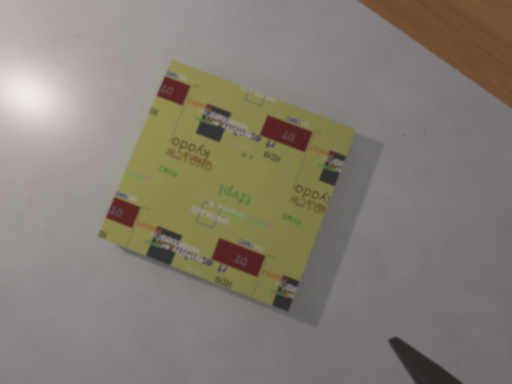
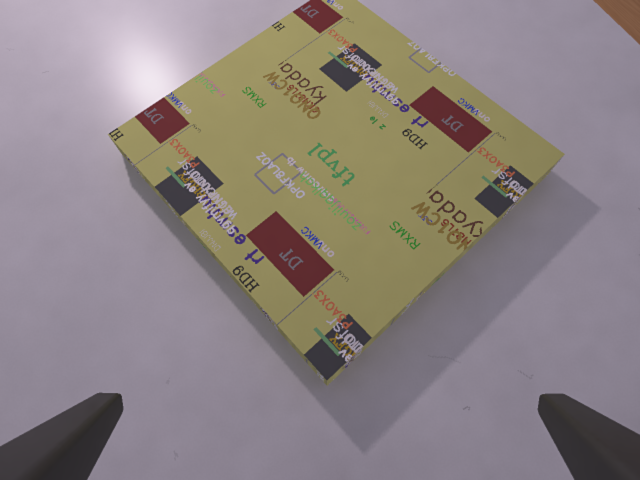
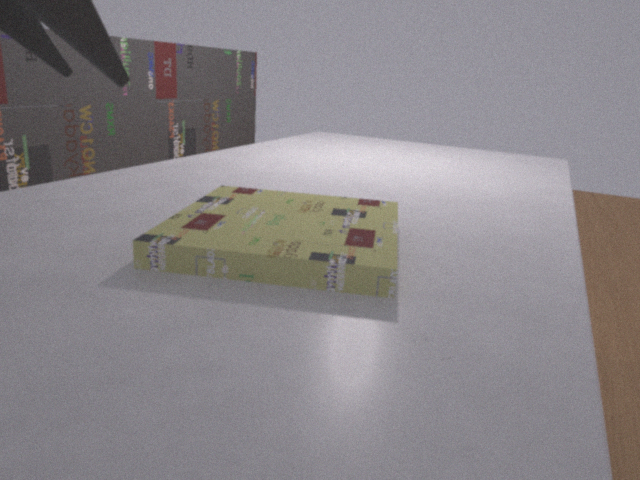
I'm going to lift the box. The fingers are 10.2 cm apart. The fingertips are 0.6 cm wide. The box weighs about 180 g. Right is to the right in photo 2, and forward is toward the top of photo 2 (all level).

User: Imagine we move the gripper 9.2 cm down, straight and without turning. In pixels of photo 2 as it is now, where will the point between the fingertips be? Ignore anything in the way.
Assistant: (329, 421)

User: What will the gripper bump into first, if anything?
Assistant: Nothing
